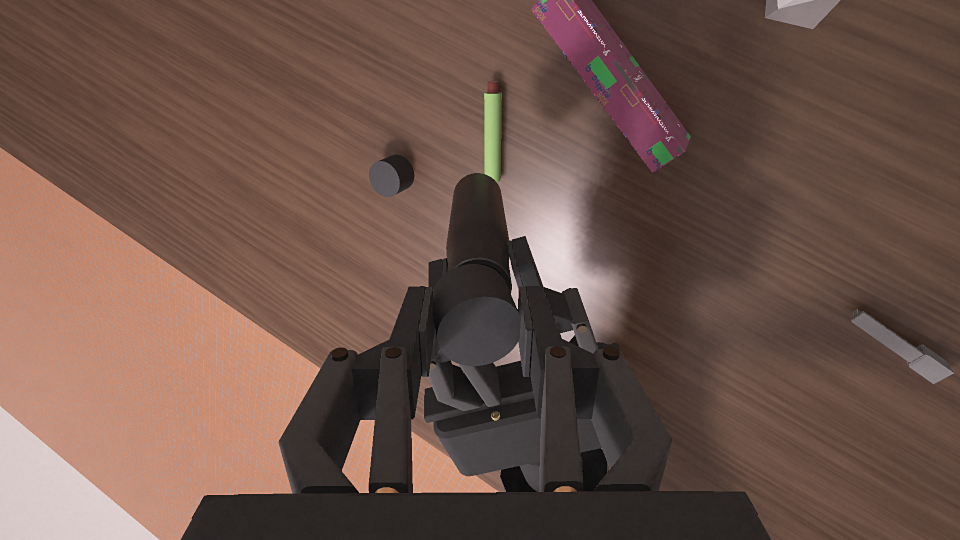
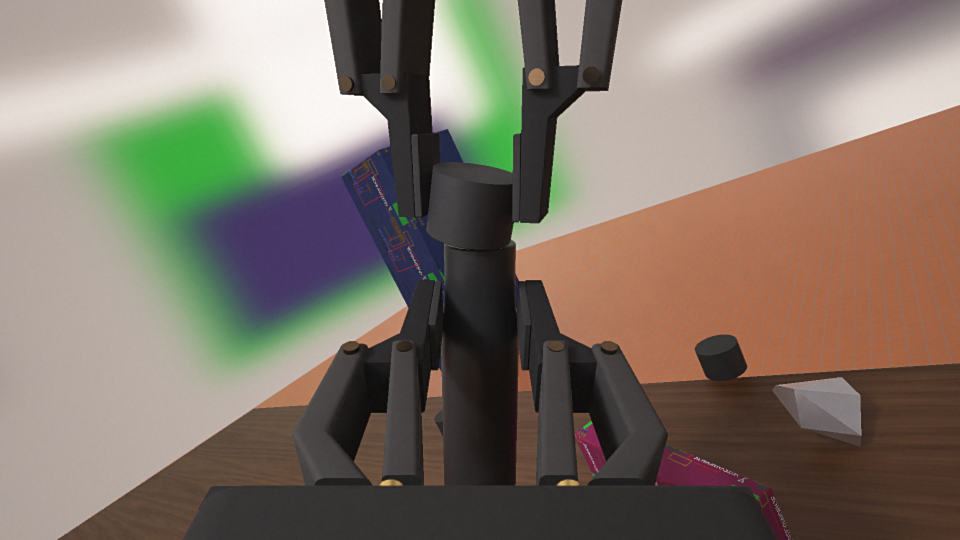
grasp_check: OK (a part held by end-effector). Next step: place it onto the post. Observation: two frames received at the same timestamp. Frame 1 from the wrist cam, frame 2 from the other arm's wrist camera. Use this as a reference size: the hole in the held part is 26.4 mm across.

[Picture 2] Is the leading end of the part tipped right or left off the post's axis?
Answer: left

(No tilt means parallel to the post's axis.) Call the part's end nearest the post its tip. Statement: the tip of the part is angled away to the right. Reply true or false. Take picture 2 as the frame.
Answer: false

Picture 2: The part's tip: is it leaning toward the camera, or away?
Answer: away

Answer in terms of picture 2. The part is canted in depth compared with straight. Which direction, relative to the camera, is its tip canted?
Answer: Away from the camera

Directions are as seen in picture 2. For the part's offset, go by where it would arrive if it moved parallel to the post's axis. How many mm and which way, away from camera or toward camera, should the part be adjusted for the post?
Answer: 1.1 mm away from the camera.
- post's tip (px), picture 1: (478, 288)
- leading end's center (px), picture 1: (469, 297)
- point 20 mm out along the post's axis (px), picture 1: (479, 315)
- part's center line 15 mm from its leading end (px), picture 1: (476, 320)
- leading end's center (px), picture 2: (468, 234)
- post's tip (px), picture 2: (479, 242)
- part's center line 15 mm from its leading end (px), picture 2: (474, 193)
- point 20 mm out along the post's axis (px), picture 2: (479, 185)
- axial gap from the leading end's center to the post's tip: 3.0 mm
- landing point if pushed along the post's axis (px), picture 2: (468, 242)
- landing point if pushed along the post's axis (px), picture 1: (469, 293)
